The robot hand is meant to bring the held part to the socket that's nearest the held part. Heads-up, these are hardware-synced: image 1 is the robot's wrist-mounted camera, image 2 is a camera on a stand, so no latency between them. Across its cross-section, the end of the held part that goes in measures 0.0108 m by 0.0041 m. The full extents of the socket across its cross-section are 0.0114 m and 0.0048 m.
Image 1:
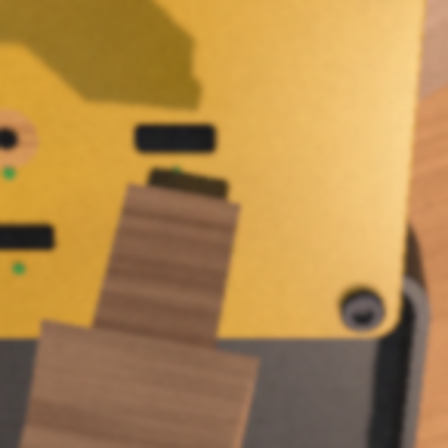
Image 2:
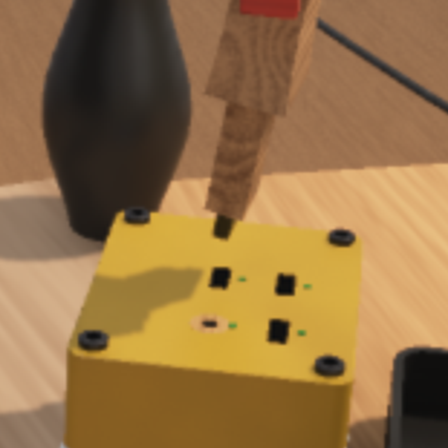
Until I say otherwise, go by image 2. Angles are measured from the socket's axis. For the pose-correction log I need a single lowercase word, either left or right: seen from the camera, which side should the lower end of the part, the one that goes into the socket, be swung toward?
right
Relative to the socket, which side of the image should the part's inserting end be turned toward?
Right
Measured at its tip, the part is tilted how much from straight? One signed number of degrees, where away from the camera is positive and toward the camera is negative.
+7°
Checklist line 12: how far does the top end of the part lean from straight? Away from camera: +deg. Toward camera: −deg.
-7°
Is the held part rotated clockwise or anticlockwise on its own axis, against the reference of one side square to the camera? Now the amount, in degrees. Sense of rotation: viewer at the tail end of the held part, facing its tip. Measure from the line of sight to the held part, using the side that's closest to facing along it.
Unclear from this view: somewhere between 17° clockwise and 12° anticlockwise. I'd look again from closer, or from another side.
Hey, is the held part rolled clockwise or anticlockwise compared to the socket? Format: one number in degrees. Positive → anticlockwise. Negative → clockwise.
-8
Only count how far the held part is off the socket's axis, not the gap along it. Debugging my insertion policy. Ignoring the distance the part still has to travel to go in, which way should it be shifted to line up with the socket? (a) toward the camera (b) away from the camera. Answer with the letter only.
a
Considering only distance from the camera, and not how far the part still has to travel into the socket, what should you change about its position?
Move it closer to the camera
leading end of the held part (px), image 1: (188, 184)
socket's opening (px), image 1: (175, 138)
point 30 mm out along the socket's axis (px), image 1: (169, 257)
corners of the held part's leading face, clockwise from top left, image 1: (151, 165), (229, 179), (225, 203), (148, 189)
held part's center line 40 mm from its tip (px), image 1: (141, 398)
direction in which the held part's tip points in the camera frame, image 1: [0.12, -0.75, 0.65]
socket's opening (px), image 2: (220, 277)
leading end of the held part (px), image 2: (225, 228)
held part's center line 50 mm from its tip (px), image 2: (266, 42)
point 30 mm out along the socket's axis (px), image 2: (229, 162)
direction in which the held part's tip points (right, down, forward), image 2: [-0.19, 0.83, 0.52]
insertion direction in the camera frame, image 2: [-0.07, 0.91, 0.42]
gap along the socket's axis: 12.2 mm
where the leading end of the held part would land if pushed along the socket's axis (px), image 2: (221, 274)
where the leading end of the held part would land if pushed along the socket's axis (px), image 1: (190, 139)
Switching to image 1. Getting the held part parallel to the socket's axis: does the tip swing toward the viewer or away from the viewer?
away
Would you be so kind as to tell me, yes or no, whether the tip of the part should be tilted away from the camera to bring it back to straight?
Yes
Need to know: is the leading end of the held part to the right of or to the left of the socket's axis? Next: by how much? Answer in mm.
right, 2.0 mm
